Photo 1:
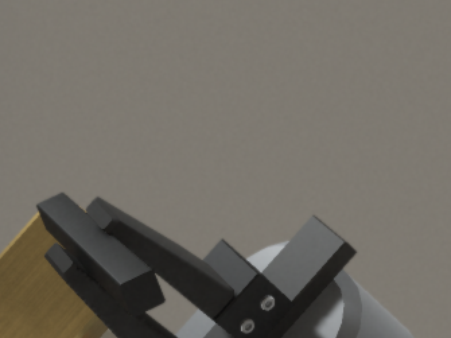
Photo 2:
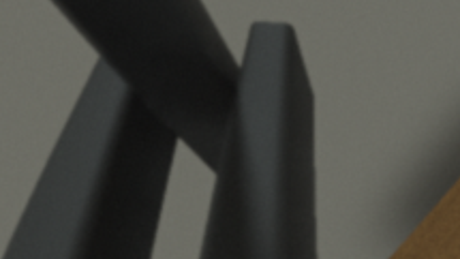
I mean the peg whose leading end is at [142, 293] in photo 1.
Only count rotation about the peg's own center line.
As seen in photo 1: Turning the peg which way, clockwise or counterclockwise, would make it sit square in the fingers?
counterclockwise

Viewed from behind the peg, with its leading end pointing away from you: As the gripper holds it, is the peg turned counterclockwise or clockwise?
counterclockwise

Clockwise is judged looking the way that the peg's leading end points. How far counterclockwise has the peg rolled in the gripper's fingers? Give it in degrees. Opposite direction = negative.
26
